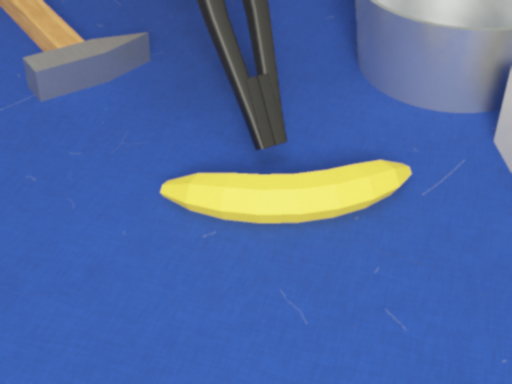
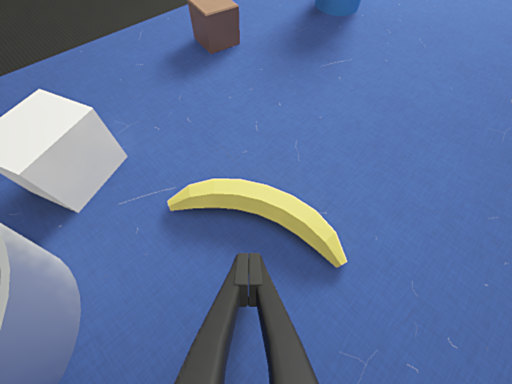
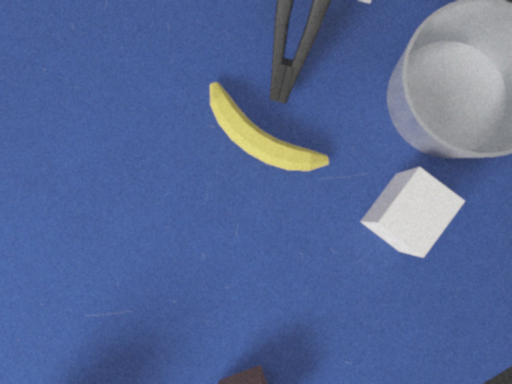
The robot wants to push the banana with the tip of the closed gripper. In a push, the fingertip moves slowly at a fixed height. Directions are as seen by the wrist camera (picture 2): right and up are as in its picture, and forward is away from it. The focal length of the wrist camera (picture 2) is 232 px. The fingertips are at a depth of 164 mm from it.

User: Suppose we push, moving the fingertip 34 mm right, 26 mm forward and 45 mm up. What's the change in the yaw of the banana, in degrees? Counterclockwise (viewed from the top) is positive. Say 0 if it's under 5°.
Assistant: 26

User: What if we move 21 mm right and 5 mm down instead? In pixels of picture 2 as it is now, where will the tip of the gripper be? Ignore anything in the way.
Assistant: (278, 268)

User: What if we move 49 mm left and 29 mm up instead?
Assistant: (179, 220)
